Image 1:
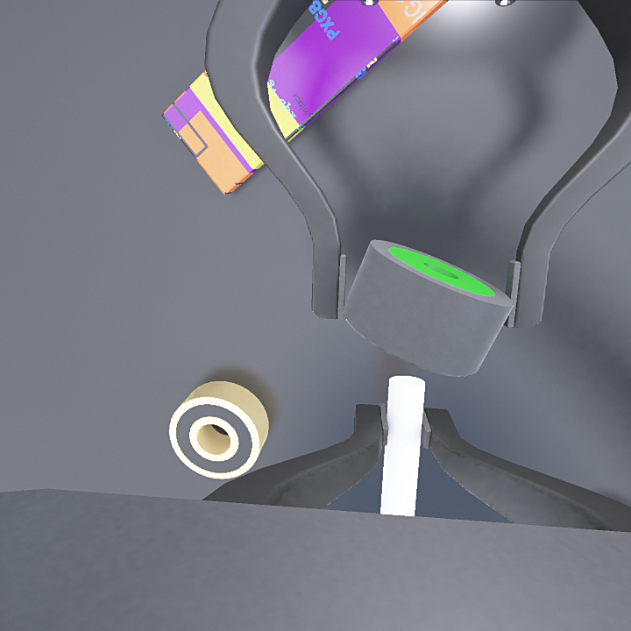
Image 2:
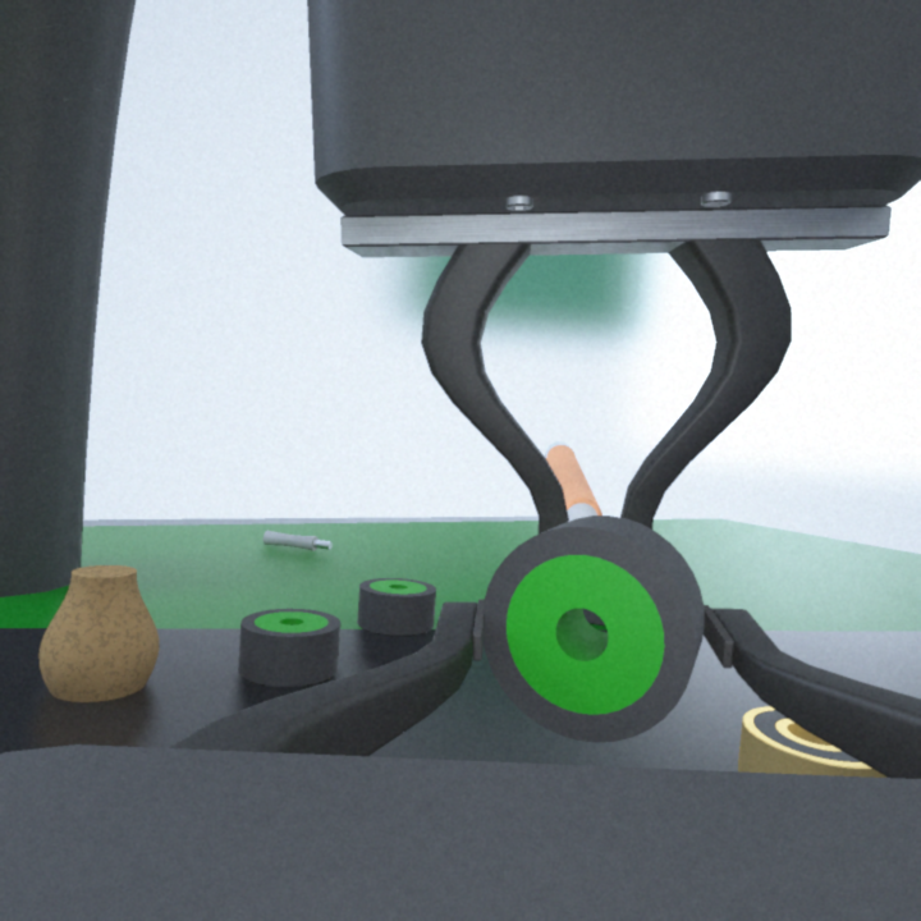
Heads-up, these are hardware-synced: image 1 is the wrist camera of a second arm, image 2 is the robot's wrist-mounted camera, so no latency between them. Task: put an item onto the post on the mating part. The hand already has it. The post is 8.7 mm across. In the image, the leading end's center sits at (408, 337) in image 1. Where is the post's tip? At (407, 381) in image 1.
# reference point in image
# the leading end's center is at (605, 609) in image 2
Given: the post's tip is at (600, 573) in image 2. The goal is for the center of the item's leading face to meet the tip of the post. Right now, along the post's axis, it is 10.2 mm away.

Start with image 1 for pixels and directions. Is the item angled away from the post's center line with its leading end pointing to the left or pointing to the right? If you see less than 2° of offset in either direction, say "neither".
left

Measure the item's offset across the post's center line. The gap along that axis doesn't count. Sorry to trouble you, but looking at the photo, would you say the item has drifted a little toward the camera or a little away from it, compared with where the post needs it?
away

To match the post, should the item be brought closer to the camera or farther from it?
Closer

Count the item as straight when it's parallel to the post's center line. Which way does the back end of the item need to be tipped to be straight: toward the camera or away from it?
The back end needs to be tipped away from the camera.

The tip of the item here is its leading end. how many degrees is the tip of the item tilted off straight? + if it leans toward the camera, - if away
-6°

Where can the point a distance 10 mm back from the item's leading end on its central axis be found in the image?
(425, 302)

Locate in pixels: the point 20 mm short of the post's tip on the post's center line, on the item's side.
(412, 301)

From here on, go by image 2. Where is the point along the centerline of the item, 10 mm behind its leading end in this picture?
(593, 622)

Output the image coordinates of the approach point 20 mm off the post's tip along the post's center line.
(613, 611)

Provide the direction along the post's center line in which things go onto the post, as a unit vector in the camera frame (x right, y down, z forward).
[0.07, -0.19, 0.98]

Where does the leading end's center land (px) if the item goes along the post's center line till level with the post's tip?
(599, 589)

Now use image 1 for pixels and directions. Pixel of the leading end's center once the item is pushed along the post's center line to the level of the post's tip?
(405, 376)

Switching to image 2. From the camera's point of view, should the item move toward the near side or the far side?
Toward the near side.

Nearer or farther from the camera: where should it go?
nearer

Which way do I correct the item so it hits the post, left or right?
right

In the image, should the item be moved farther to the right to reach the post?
Yes
